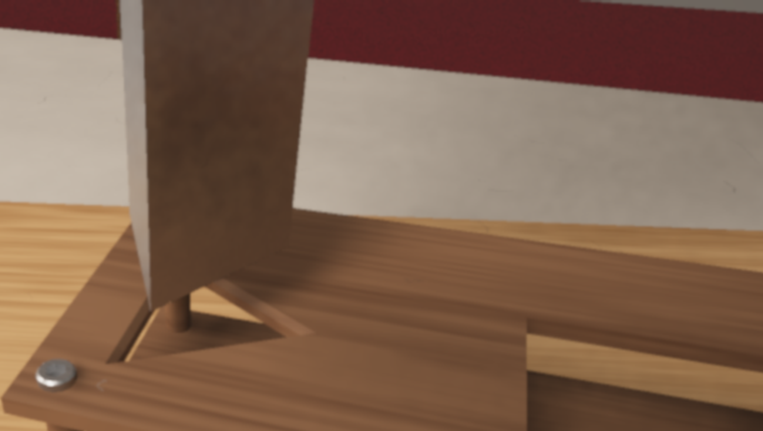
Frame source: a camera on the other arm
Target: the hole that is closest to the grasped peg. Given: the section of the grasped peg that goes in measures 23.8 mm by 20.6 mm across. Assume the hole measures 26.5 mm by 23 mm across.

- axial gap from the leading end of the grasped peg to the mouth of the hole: 10.4 mm
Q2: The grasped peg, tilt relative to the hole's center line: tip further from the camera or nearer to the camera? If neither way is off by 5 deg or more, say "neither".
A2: neither
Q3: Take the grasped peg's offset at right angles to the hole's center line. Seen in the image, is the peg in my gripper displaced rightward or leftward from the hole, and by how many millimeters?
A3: Leftward, 1.1 mm
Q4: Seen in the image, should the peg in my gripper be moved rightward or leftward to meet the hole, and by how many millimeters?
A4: Rightward, 1.1 mm
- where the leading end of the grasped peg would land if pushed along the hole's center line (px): (191, 322)
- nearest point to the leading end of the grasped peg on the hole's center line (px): (197, 251)
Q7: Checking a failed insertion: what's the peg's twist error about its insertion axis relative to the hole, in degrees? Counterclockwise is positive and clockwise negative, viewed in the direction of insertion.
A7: 28°
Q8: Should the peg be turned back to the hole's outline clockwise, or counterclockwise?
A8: clockwise
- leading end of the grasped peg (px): (189, 261)
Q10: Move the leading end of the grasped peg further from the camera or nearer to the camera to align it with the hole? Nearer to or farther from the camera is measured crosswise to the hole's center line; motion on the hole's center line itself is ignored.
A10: further
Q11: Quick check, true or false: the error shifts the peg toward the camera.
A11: True
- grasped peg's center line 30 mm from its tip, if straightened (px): (184, 36)
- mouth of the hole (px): (198, 312)
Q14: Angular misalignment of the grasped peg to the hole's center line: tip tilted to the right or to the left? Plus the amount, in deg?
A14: left, 2 deg
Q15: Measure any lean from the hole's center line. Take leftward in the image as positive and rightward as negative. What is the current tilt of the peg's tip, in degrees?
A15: 2°
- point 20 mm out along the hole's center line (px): (197, 189)
